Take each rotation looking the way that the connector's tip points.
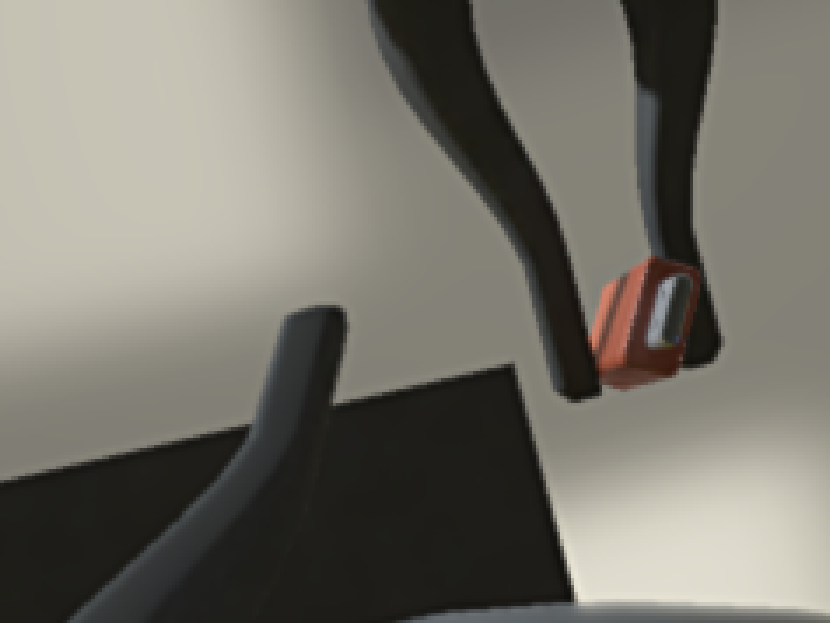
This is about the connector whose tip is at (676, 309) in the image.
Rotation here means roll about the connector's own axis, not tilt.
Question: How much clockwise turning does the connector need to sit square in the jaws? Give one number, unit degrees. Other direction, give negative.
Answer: 31.9
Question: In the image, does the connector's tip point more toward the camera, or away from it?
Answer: Toward
